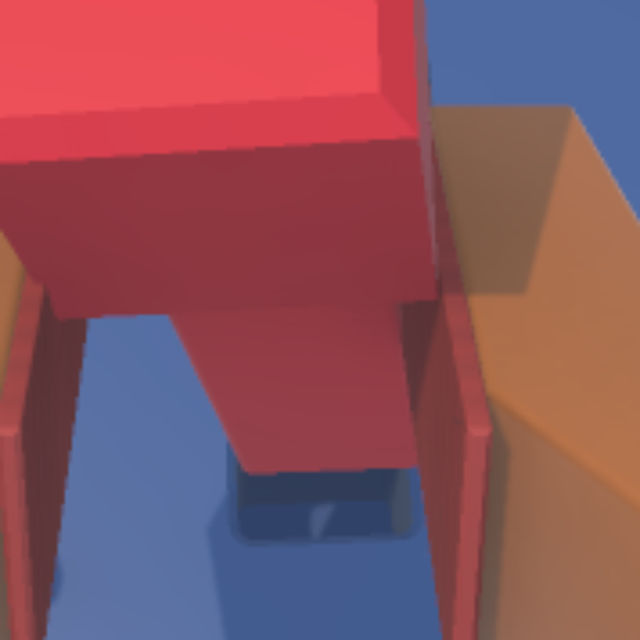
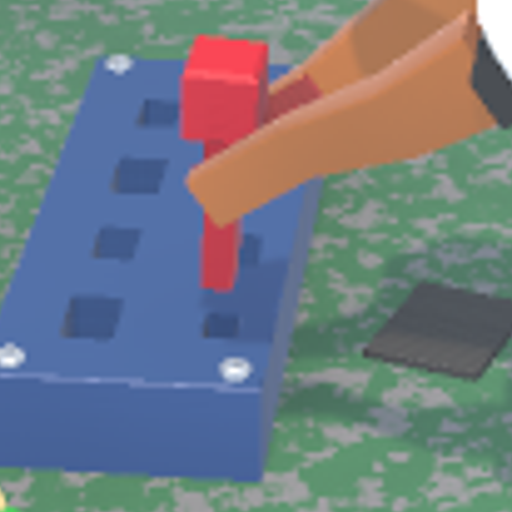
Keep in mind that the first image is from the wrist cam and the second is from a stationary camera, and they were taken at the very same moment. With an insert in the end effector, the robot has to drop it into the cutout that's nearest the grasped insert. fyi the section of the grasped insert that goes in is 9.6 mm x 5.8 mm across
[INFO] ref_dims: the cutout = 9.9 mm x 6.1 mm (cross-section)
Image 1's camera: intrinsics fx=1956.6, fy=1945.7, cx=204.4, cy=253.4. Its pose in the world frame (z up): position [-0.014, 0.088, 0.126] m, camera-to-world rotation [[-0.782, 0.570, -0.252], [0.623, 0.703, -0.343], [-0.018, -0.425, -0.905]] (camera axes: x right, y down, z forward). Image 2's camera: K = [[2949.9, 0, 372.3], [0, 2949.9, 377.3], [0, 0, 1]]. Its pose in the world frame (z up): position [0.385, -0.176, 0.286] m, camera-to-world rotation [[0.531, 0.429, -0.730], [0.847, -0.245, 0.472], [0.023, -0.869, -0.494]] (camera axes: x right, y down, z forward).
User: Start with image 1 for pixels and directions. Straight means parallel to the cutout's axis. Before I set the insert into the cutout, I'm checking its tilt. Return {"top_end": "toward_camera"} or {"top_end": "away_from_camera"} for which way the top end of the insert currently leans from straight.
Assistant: {"top_end": "toward_camera"}
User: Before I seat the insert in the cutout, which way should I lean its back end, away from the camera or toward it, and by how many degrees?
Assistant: Away from the camera, by 4 degrees.
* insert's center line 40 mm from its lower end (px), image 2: [225, 92]
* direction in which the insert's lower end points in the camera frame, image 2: [-0.05, 0.79, 0.61]
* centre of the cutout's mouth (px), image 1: [323, 483]
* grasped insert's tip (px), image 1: [331, 417]
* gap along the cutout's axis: 0.0105 m
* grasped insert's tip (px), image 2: [220, 274]
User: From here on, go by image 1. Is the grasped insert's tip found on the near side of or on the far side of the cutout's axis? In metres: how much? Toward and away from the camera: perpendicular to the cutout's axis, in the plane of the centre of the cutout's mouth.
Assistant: far side, 0.0001 m
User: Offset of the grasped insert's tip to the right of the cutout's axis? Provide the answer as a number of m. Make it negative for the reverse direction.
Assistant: 0.0000
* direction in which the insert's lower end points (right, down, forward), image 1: [0.15, 0.38, 0.91]
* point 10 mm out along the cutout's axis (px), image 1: [330, 422]
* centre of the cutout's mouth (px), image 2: [221, 324]
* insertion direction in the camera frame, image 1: [0.02, 0.43, 0.90]
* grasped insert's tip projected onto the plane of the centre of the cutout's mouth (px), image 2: [220, 324]
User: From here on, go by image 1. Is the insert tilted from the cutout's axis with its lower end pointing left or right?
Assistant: right
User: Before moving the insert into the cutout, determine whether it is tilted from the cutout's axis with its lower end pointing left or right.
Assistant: right
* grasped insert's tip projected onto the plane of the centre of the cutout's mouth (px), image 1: [323, 481]
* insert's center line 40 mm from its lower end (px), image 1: [219, 55]
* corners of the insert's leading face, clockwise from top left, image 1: [240, 369], [421, 360], [426, 466], [240, 474]
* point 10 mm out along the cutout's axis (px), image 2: [220, 277]
